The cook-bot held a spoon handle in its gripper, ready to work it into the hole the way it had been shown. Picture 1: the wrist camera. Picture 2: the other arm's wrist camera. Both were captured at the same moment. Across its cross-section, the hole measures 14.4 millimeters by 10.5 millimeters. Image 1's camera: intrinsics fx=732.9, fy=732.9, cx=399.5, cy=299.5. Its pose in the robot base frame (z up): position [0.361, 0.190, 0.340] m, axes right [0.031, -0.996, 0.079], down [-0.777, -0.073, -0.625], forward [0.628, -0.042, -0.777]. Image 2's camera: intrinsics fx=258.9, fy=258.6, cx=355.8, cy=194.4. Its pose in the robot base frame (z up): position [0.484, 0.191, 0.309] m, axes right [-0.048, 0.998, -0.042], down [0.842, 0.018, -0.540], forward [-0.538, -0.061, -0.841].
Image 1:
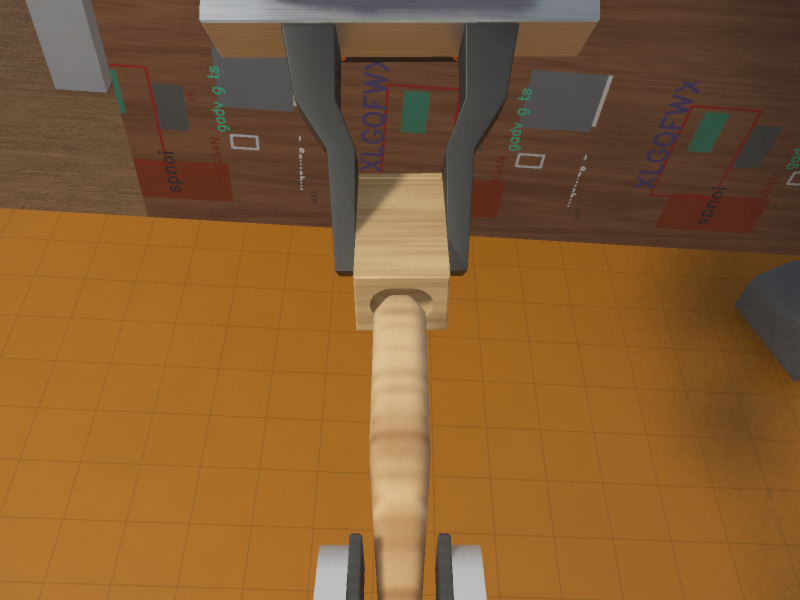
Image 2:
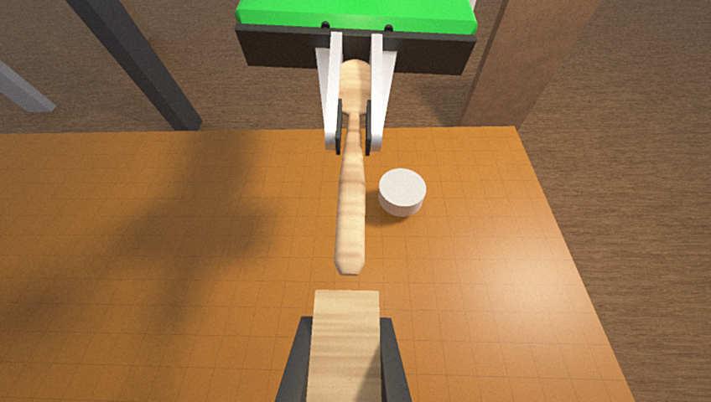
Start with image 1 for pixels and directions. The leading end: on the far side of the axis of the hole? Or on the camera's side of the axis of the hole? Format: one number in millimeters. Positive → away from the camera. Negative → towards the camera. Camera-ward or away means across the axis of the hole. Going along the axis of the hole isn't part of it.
-6.4
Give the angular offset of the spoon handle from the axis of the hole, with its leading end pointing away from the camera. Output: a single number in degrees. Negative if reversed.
-1
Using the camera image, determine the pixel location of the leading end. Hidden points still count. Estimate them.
[399, 302]
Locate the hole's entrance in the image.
[401, 305]
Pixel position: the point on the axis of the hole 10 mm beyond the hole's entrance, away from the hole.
[402, 338]
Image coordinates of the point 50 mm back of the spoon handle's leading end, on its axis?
[399, 518]
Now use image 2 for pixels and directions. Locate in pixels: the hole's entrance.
[347, 293]
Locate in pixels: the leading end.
[348, 274]
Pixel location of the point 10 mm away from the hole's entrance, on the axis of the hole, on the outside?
[347, 265]
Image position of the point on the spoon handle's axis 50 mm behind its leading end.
[352, 157]
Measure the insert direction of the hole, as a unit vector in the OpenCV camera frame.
[-0.01, 0.89, -0.45]
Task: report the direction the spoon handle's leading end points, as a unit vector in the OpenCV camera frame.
[-0.02, 0.89, -0.46]
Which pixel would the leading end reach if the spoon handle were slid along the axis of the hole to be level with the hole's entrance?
[348, 290]
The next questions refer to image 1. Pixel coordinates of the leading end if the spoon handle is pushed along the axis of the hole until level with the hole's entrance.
[399, 284]
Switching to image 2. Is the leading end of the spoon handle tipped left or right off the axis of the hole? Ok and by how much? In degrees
0°
